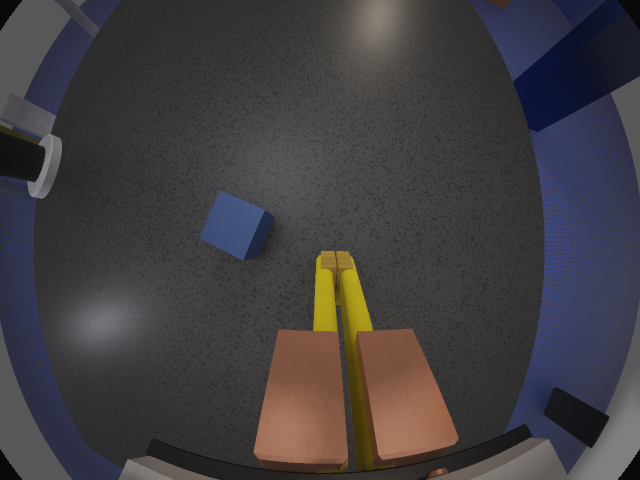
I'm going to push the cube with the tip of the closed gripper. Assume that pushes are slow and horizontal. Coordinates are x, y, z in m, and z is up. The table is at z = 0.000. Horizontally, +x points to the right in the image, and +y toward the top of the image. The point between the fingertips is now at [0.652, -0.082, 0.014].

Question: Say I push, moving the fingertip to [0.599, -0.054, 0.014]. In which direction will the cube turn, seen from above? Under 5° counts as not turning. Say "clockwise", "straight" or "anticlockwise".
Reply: anticlockwise

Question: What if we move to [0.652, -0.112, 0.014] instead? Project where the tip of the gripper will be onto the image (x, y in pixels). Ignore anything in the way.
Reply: [333, 315]

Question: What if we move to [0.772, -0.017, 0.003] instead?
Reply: [478, 182]
